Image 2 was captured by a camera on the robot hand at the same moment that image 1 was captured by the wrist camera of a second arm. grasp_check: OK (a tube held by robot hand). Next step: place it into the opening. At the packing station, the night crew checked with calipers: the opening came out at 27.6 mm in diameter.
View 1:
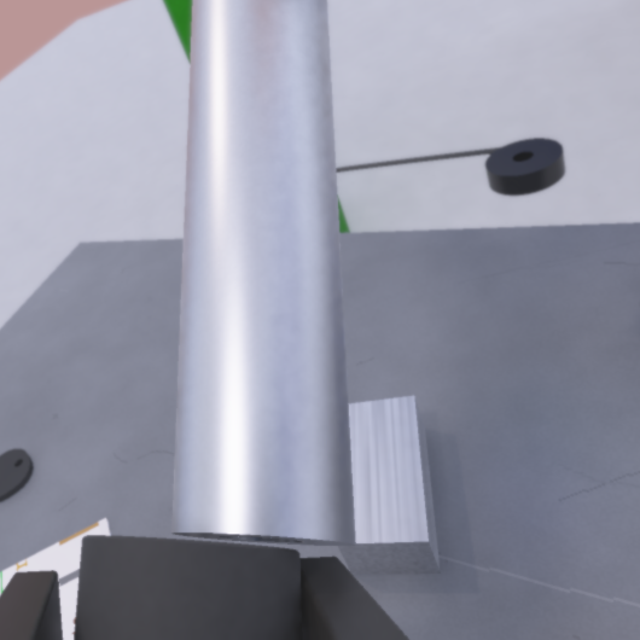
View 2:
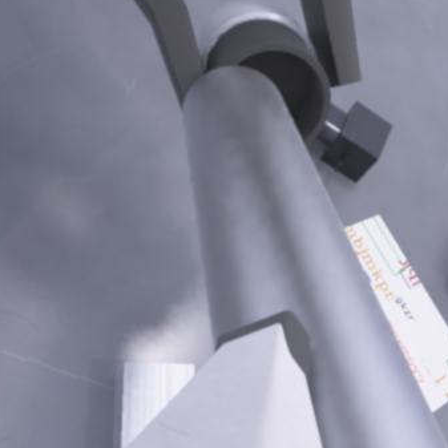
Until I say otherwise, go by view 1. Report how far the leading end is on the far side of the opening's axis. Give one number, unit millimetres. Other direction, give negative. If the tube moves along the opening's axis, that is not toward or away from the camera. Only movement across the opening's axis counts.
1.7
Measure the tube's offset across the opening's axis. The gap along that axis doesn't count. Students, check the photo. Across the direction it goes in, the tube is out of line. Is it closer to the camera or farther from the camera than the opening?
Farther
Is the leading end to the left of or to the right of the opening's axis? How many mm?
right, 10.4 mm
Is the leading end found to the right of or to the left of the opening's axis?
right
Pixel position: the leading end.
[261, 539]
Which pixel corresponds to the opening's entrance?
[189, 543]
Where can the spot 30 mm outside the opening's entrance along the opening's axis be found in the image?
[195, 348]
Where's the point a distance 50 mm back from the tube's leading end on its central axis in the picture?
[259, 235]
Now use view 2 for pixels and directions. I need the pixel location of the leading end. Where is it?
[234, 116]
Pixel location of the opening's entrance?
[272, 103]
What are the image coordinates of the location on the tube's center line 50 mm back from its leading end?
[264, 218]
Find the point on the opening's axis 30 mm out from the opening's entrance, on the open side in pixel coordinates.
[295, 155]
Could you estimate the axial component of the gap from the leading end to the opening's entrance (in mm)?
1.3 mm
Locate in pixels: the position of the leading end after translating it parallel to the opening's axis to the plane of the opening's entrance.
[233, 114]
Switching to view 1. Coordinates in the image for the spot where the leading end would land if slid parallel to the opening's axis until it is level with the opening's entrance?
[261, 548]
